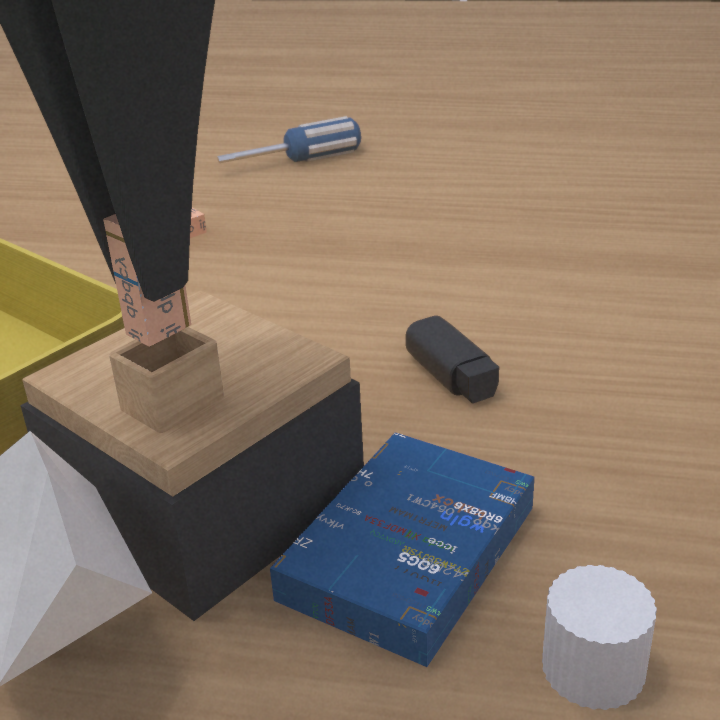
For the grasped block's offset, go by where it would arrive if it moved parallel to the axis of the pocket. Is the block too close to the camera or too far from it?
Too close

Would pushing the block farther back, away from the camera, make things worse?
No

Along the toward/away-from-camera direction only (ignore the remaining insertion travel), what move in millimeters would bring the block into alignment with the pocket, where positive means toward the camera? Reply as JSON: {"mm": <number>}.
{"mm": -1.5}
